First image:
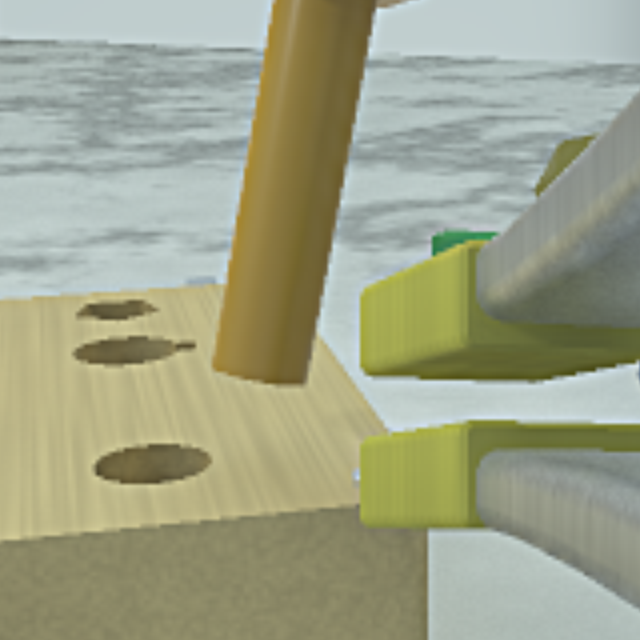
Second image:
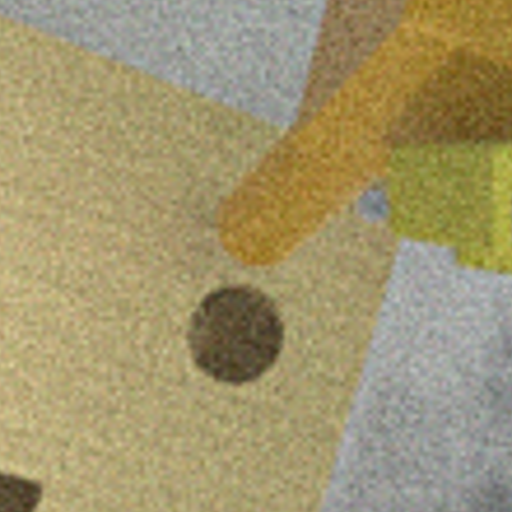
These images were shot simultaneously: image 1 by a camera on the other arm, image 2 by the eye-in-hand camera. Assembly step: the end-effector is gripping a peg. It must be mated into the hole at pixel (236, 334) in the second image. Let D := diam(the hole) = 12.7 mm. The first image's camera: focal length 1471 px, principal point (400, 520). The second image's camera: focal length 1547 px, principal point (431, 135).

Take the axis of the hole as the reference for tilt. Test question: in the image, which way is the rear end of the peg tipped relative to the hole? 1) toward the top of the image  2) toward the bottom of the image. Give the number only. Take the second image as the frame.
1
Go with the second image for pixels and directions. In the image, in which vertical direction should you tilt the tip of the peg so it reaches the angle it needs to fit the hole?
Up
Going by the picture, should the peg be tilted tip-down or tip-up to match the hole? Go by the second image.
tip-up
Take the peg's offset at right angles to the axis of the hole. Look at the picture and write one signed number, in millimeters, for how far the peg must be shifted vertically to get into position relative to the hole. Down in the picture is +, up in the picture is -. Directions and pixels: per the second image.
+13.3 mm
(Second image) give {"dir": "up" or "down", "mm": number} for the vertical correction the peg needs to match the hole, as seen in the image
{"dir": "down", "mm": 13.3}
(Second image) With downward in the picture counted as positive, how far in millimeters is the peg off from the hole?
-13.3 mm
